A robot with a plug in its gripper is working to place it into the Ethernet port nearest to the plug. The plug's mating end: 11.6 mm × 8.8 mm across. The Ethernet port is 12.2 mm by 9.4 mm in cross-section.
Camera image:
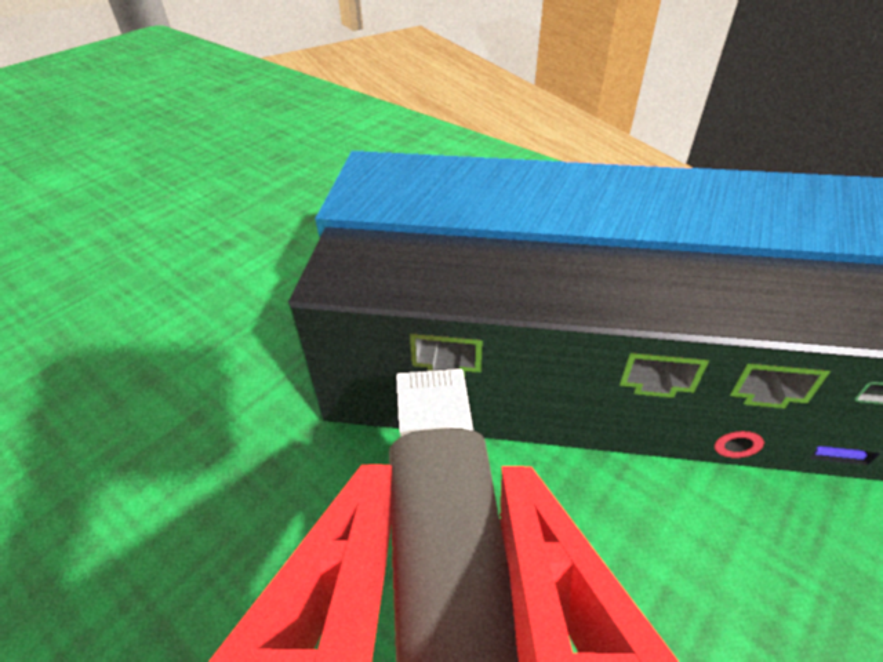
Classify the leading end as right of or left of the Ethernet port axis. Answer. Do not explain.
left
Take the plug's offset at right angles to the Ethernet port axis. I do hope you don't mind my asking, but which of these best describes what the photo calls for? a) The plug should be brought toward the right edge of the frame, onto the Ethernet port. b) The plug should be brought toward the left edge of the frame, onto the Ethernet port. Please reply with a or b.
a
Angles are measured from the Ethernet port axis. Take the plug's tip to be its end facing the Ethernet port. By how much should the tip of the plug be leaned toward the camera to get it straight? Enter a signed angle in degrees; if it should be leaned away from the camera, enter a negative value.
4°
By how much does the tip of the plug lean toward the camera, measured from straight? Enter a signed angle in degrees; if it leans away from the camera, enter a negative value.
-4°
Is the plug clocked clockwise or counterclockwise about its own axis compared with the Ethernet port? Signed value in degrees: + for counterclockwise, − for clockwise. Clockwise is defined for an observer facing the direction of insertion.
-1
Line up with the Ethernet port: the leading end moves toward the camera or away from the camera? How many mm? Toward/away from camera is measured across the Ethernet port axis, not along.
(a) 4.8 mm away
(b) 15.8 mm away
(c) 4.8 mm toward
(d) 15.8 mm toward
a
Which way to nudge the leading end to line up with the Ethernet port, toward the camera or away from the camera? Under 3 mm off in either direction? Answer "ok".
away
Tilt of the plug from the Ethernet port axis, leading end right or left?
left
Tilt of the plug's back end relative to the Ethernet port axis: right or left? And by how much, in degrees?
right, 13°
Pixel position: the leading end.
(430, 383)
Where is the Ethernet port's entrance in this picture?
(446, 353)
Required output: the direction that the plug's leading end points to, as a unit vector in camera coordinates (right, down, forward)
[-0.10, -0.68, 0.73]
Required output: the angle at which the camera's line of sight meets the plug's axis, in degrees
48°
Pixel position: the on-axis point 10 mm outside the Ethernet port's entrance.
(439, 391)
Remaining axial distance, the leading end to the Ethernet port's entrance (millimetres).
12.4 mm
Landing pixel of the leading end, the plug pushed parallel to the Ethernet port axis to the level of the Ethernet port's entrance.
(439, 335)
